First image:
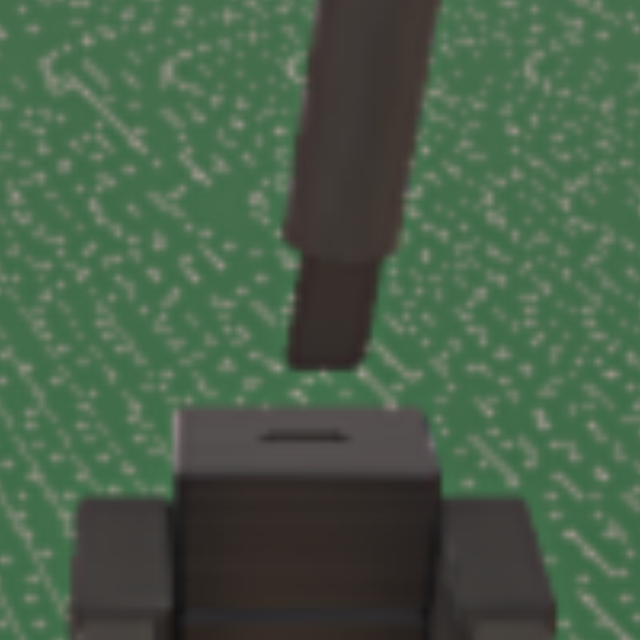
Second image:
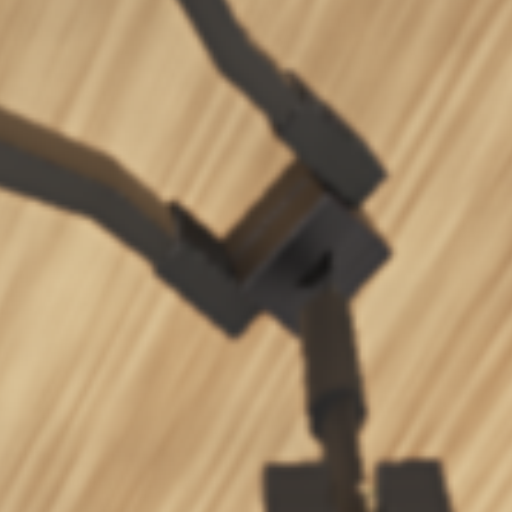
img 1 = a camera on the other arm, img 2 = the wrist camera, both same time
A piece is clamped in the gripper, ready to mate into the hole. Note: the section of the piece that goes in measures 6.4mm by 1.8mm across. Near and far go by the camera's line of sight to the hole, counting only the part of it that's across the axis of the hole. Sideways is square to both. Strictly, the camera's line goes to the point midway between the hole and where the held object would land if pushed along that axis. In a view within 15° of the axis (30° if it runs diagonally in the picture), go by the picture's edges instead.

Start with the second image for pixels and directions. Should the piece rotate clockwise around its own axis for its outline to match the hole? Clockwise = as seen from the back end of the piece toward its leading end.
yes

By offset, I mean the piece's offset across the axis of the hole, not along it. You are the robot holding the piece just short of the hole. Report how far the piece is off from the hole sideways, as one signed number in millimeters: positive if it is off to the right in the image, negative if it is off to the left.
-0.8 mm

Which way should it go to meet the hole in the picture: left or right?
Right

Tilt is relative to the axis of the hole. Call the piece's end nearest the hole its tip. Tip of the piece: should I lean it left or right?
Left.

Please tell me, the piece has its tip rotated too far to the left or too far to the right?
Too far to the right.
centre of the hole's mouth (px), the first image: [303, 436]
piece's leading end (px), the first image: [319, 366]
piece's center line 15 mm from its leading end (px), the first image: [350, 173]
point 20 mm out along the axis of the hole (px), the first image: [310, 172]
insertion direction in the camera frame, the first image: [0.00, 0.90, 0.45]
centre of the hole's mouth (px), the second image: [318, 272]
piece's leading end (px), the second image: [323, 293]
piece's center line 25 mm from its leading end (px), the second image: [330, 362]
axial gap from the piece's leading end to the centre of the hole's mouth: 5.3 mm
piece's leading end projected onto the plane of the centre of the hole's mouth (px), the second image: [316, 281]
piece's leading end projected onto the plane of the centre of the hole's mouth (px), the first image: [317, 433]

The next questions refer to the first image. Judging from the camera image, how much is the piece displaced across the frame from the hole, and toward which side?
1.1 mm toward the right

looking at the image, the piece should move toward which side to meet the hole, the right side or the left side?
the left side

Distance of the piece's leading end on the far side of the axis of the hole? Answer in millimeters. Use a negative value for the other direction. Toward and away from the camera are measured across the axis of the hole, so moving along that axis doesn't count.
0.7
